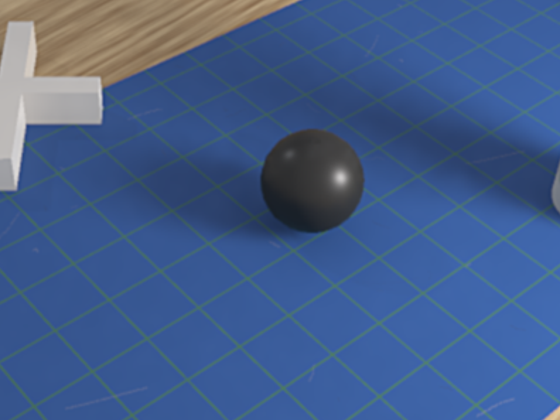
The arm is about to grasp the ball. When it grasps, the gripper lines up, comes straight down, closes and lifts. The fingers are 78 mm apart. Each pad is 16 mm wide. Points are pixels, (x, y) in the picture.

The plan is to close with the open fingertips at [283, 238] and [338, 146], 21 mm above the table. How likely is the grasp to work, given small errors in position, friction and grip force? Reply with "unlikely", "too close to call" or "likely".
likely
